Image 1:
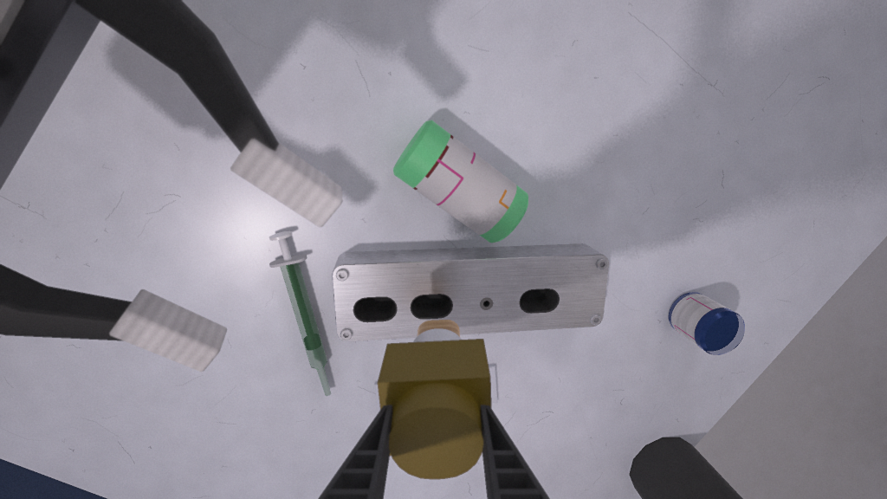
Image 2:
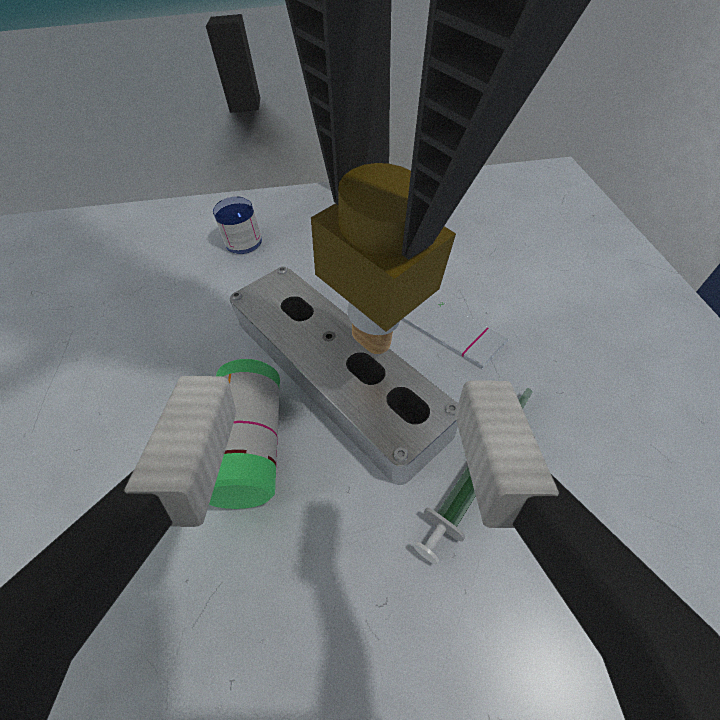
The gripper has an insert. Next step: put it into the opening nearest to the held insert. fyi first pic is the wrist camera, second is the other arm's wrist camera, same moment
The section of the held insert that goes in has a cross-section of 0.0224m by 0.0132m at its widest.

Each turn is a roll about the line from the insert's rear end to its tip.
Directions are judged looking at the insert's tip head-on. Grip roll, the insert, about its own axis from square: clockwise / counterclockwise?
clockwise
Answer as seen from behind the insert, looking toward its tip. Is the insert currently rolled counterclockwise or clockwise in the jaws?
counterclockwise
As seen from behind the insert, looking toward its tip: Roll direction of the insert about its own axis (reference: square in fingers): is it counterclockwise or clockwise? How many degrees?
counterclockwise, 3°
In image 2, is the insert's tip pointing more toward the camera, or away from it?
away
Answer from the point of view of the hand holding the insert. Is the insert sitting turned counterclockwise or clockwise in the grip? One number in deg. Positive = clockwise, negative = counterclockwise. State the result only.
-3
